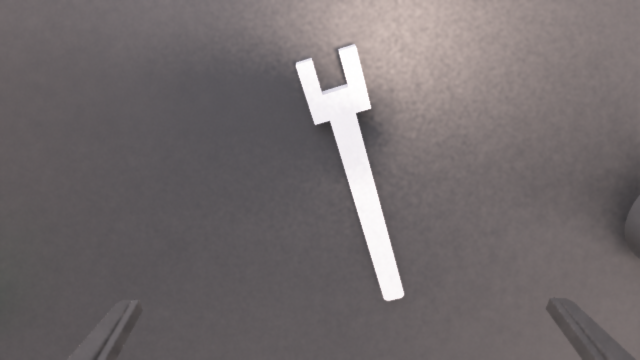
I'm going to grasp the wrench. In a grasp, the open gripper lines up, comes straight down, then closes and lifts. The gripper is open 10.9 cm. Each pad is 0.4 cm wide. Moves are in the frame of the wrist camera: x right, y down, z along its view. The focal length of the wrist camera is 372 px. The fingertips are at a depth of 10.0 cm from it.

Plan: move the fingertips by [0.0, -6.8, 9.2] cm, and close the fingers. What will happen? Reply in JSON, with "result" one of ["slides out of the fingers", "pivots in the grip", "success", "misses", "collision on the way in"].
{"result": "misses"}

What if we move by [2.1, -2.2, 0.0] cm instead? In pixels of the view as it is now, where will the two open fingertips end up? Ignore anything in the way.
[219, 220] and [624, 219]

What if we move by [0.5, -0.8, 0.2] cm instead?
[164, 271] and [560, 269]

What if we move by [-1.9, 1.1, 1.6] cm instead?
[104, 323] and [454, 321]

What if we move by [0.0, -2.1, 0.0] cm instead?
[141, 226] and [546, 224]

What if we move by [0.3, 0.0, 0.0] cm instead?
[154, 304] and [559, 302]

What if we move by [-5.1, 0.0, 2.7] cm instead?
[29, 277] and [348, 276]

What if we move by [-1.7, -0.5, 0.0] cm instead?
[77, 284] and [483, 282]

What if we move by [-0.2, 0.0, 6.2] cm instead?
[206, 256] and [456, 255]
